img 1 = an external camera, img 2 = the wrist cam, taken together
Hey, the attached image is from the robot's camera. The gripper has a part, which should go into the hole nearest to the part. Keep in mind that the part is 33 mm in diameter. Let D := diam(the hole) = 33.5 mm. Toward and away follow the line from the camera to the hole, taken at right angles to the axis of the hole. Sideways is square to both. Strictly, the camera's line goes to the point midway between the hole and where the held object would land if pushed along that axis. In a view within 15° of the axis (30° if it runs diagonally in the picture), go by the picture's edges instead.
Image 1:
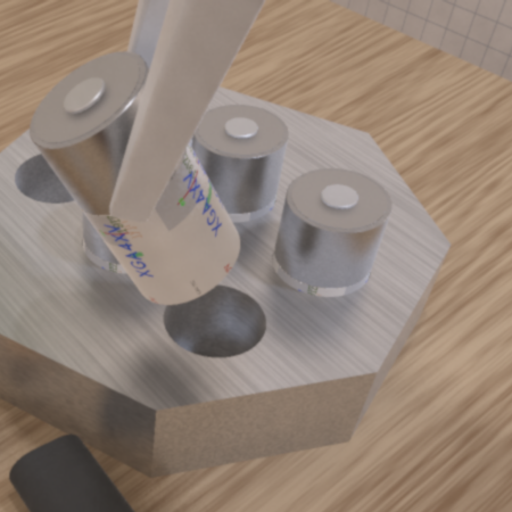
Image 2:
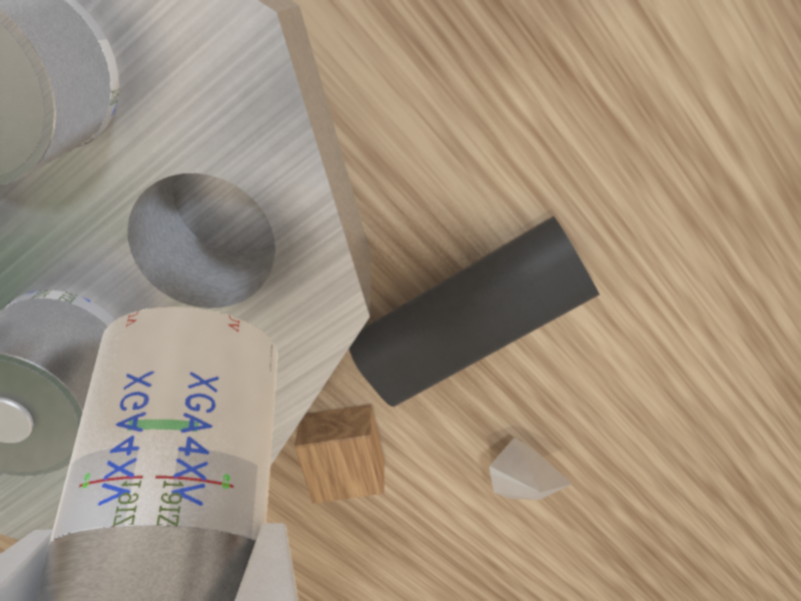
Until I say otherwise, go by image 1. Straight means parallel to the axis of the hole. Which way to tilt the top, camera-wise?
Away from the camera.

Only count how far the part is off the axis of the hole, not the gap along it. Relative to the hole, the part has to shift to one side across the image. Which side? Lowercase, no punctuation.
right

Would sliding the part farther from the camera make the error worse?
No

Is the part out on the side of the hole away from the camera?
No

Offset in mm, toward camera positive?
5.5 mm

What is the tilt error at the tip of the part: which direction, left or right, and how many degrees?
Right, 28°

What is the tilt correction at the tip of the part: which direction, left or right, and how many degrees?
Left, 28°

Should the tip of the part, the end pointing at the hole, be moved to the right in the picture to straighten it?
No
